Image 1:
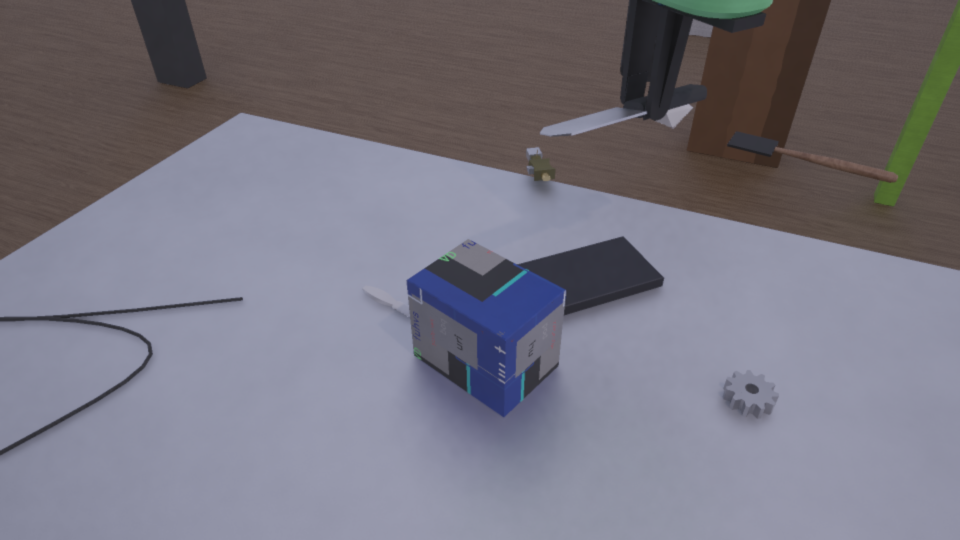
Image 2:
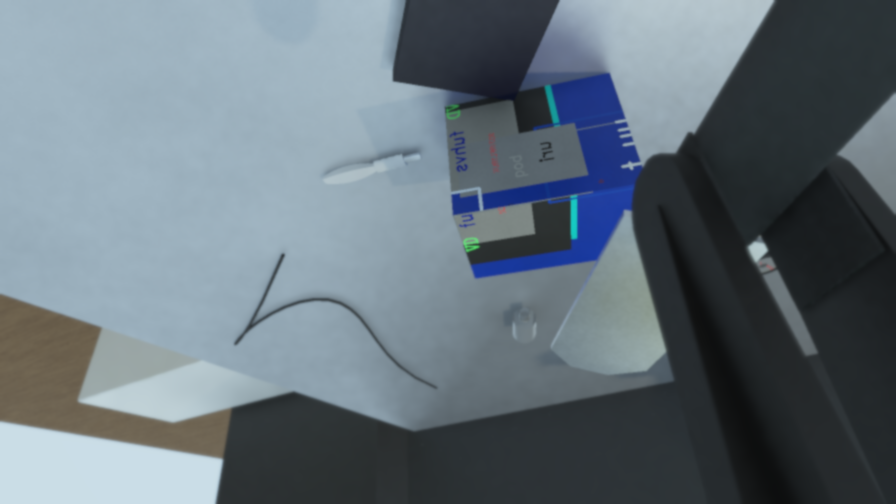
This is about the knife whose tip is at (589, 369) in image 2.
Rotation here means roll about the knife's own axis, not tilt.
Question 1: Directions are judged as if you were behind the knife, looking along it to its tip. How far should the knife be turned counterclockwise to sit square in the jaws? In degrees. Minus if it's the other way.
16
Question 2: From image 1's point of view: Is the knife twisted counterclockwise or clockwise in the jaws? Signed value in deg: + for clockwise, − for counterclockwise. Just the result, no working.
-16
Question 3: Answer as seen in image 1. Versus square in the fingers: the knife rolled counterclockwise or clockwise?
Counterclockwise
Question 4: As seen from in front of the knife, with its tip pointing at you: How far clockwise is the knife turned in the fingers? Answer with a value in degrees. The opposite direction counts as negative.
-16
